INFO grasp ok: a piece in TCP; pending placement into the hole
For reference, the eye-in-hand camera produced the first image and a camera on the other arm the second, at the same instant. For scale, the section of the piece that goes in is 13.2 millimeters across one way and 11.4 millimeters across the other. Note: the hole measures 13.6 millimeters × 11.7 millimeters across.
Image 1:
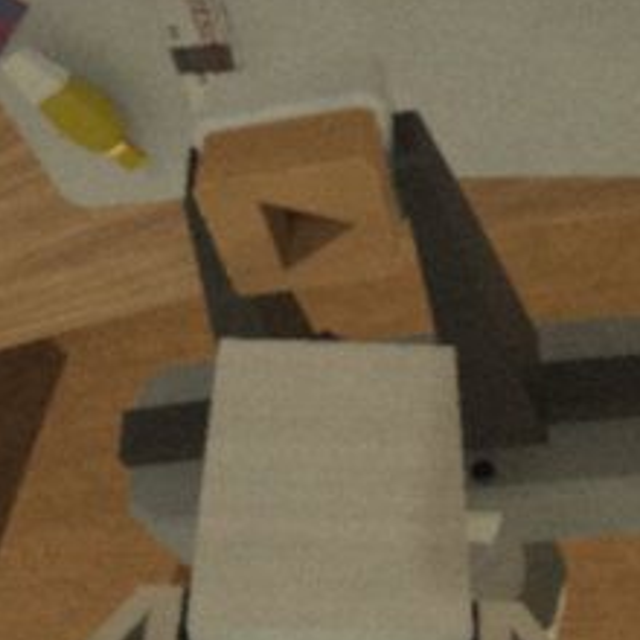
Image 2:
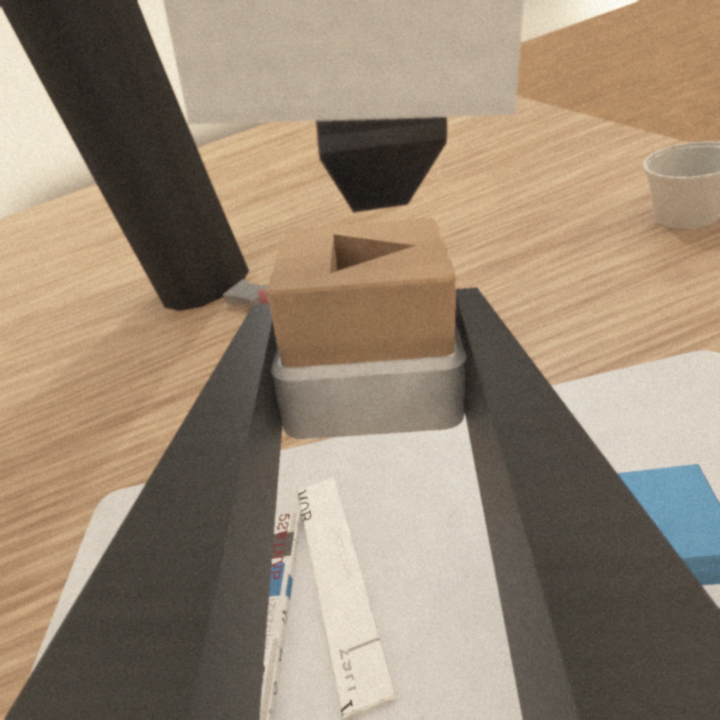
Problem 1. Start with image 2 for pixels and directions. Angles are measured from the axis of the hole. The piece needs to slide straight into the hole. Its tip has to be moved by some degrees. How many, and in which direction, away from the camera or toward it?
3 degrees, away from the camera.
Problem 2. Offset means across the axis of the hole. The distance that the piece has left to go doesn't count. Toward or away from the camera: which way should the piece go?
Away from the camera
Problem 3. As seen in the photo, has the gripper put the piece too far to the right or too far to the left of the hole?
It has put it too far to the right.
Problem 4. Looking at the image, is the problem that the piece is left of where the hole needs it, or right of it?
It's right of it.
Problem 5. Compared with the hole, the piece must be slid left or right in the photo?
Left
